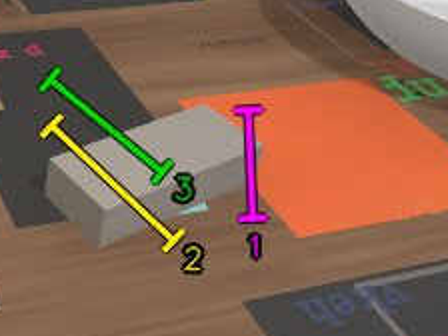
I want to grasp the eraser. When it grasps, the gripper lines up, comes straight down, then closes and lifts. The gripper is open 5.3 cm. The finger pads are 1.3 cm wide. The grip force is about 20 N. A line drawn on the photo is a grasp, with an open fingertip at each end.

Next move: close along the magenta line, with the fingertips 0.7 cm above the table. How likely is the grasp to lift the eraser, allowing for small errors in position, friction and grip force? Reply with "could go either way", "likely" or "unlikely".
unlikely
